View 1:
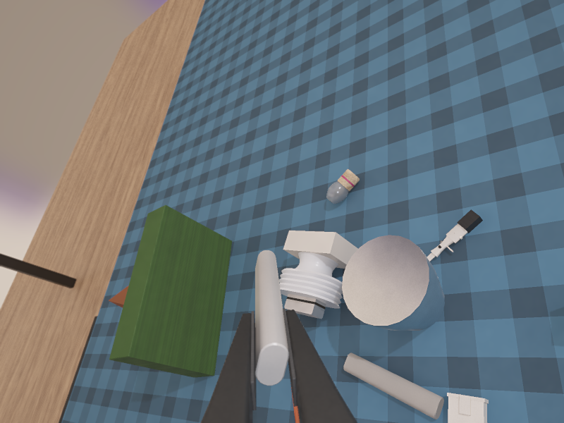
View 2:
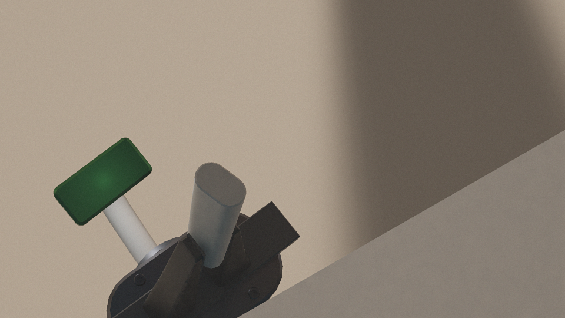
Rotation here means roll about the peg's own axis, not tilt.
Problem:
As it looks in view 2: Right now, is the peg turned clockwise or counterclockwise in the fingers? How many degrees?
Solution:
Counterclockwise, 15°

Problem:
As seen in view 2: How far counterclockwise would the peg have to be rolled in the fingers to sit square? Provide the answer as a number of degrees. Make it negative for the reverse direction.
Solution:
-15

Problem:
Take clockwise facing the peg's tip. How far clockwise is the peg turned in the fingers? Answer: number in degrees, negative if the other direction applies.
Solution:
-15

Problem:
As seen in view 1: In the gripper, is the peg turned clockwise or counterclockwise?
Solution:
Clockwise
